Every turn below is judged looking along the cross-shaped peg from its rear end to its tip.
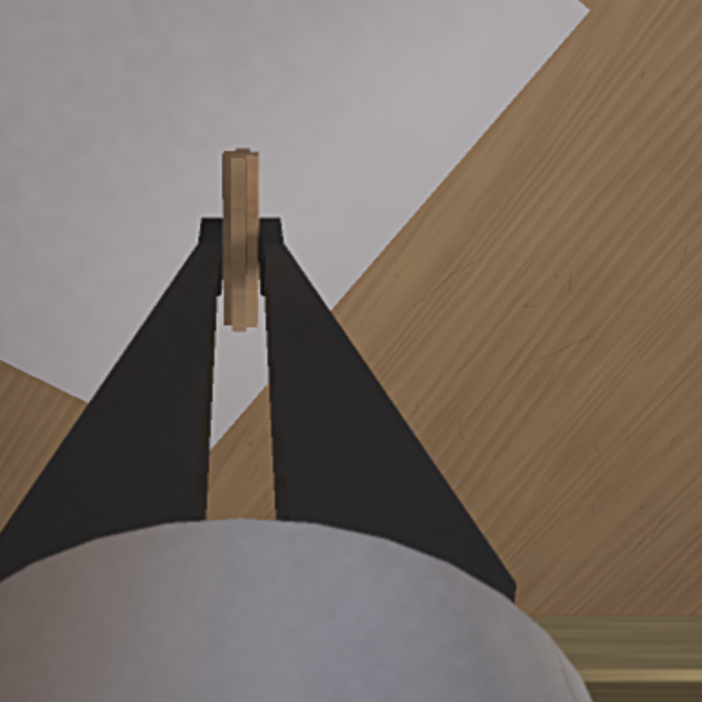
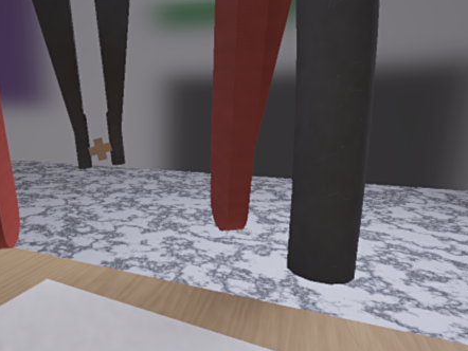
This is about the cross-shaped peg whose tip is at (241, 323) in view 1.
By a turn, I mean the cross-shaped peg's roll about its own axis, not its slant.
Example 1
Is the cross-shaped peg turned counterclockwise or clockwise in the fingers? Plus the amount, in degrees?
Clockwise, 8°
